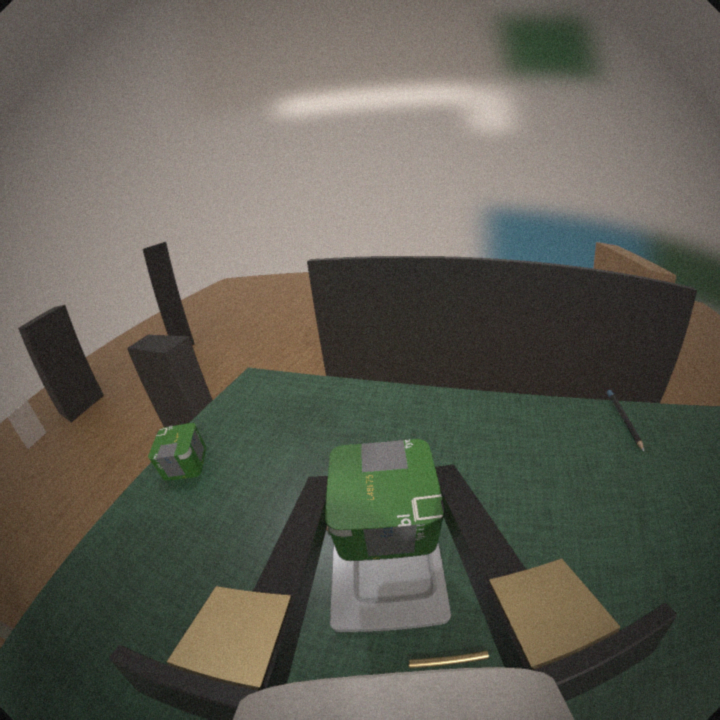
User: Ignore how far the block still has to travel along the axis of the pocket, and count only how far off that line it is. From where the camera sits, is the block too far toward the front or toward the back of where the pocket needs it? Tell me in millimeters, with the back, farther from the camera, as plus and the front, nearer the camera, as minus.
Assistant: +2.5 mm

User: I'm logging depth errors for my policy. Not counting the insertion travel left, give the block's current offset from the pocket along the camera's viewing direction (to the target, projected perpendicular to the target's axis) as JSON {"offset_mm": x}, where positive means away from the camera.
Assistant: {"offset_mm": 2.5}

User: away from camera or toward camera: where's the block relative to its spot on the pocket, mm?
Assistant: away from camera, 2.5 mm

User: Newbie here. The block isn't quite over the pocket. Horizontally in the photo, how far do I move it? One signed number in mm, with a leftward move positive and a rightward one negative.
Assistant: -3.5 mm
